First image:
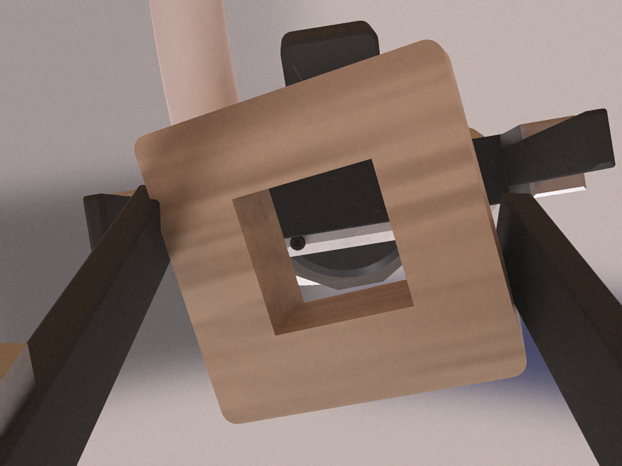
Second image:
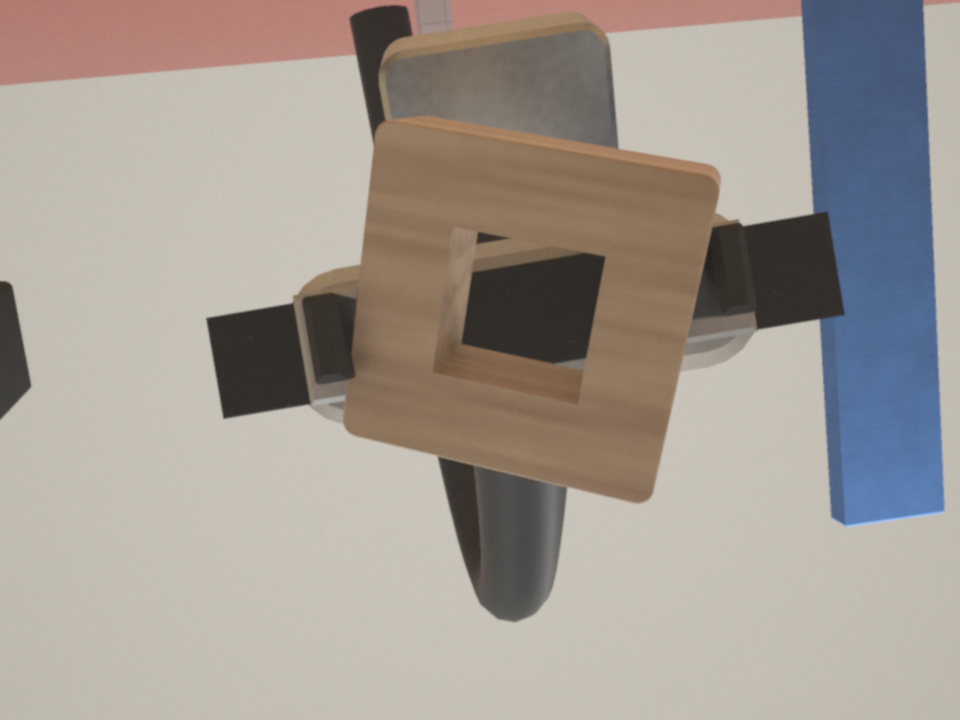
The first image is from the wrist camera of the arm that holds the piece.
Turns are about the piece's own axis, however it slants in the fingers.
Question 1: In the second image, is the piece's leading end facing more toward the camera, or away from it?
toward

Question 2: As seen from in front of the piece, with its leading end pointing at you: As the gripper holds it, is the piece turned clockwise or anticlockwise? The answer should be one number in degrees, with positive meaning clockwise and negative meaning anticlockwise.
19

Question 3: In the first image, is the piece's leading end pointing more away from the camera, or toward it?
away

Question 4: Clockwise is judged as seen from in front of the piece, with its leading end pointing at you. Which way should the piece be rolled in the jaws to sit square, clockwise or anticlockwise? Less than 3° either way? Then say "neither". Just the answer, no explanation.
anticlockwise
